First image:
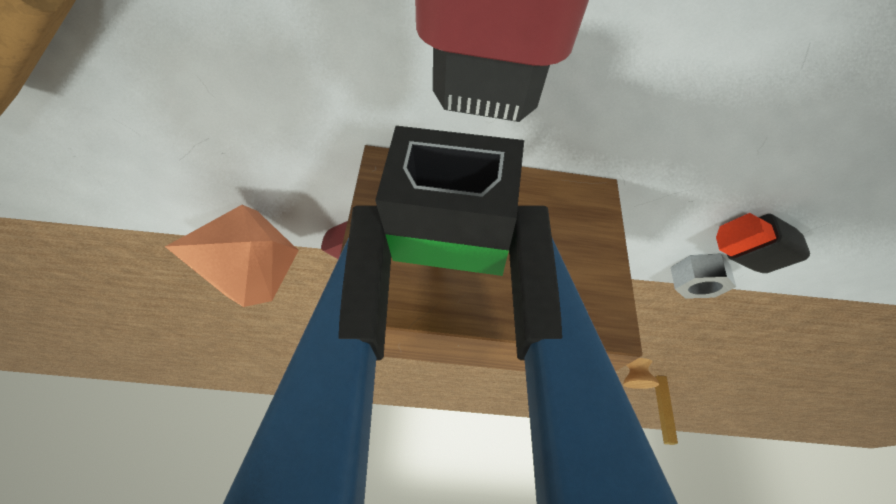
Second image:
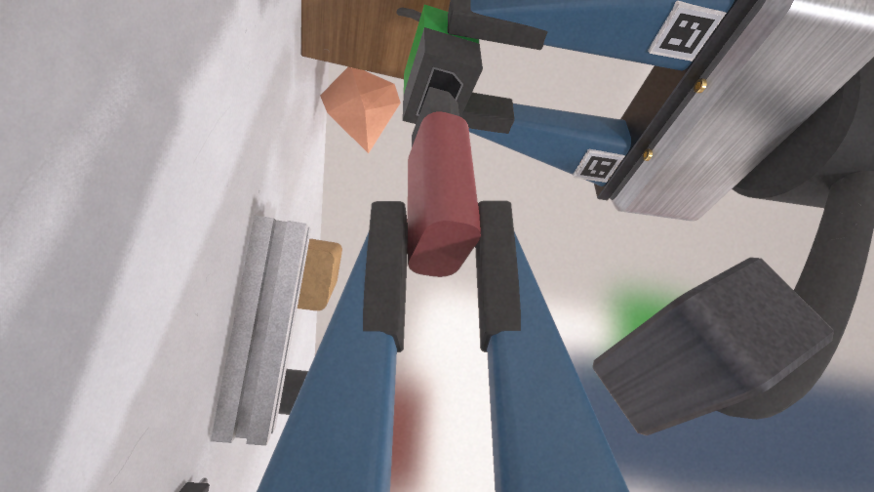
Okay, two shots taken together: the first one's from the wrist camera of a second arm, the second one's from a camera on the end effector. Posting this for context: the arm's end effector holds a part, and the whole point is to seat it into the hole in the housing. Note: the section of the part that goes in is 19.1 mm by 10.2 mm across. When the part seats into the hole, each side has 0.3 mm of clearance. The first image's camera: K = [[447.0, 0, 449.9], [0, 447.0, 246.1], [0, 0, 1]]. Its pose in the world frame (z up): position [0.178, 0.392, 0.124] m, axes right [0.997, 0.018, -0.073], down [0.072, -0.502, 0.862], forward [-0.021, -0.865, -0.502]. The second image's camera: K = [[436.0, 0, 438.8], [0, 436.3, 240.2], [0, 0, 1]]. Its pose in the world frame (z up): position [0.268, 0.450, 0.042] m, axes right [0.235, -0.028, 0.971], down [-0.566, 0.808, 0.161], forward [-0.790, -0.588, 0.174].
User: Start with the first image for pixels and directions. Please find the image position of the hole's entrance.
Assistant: [452, 169]
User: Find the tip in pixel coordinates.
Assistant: [485, 95]
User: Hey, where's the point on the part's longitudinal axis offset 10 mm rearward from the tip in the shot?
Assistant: [492, 49]
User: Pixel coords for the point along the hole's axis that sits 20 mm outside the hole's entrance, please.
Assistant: [452, 98]
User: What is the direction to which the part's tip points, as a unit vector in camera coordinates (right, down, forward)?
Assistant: [-0.04, 0.44, 0.89]
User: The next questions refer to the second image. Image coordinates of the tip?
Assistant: [435, 115]
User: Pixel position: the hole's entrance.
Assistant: [440, 96]
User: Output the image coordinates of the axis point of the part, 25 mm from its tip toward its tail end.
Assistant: [438, 171]
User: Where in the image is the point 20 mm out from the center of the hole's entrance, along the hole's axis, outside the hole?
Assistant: [441, 135]
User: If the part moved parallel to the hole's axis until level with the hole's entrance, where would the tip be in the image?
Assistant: [434, 80]
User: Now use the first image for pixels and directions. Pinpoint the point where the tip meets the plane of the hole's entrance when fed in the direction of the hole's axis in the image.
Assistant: [480, 157]
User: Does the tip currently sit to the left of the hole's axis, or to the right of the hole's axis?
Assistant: right
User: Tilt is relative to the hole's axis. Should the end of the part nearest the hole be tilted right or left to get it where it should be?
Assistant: right
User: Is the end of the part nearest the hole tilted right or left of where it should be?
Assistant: left
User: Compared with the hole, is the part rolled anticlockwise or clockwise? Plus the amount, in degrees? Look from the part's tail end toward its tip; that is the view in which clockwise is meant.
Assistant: 1° clockwise
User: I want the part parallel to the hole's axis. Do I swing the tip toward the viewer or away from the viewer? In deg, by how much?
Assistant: 0°
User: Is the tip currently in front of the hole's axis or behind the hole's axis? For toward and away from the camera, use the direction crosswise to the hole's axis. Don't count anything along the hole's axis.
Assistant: behind
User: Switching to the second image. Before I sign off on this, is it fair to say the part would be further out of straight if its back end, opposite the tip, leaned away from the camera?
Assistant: No
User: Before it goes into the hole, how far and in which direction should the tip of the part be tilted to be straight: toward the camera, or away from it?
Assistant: 3° toward the camera
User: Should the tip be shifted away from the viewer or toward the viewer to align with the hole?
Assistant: away
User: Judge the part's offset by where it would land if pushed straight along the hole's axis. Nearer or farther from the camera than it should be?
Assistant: nearer
